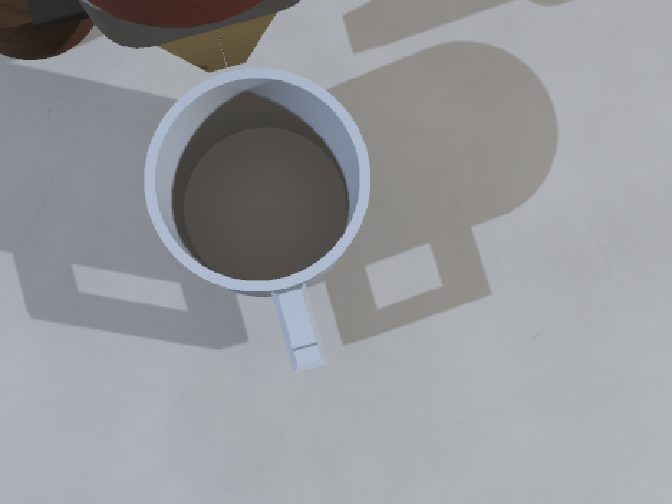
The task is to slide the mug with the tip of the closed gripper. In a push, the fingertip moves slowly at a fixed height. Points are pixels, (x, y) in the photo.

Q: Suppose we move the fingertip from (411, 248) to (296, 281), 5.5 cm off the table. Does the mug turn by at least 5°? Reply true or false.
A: true
